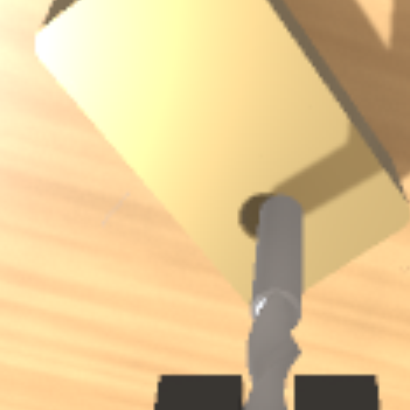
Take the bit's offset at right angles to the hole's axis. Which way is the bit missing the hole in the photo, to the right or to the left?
It's missing it to the right.
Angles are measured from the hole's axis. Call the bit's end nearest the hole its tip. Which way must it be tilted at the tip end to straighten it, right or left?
left
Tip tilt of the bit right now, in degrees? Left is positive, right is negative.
-5°
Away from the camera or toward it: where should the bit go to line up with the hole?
Away from it
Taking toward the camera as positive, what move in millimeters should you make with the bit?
-2 mm
